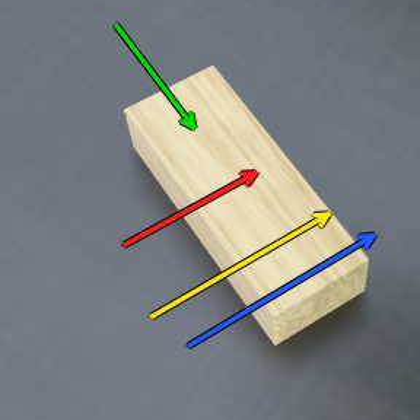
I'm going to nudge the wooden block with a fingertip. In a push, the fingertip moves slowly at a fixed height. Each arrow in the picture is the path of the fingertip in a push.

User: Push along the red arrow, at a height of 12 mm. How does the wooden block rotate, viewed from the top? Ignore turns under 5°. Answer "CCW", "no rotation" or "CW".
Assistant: CW
